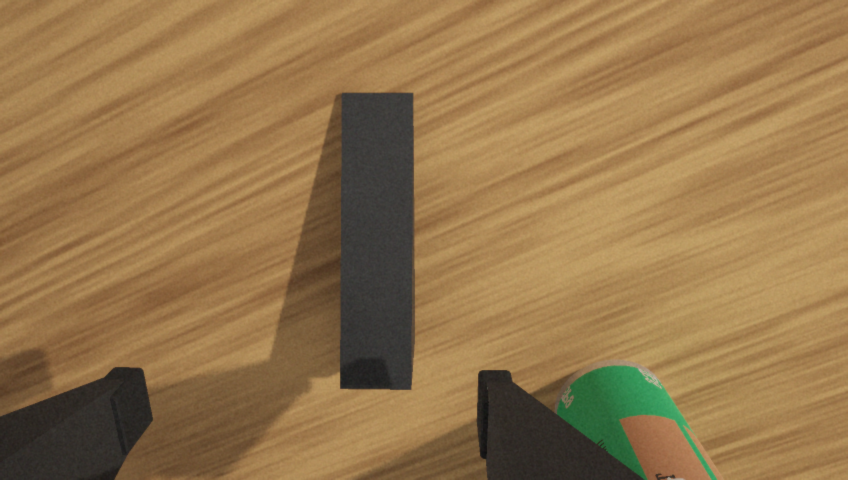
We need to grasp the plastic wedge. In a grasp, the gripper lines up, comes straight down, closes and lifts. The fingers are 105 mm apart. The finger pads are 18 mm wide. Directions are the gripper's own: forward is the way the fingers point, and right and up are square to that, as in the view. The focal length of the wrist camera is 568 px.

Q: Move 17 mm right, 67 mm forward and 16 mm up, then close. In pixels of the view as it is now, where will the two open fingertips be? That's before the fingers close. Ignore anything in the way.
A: (258, 268) and (508, 269)

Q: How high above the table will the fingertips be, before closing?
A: 13 mm

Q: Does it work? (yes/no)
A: yes
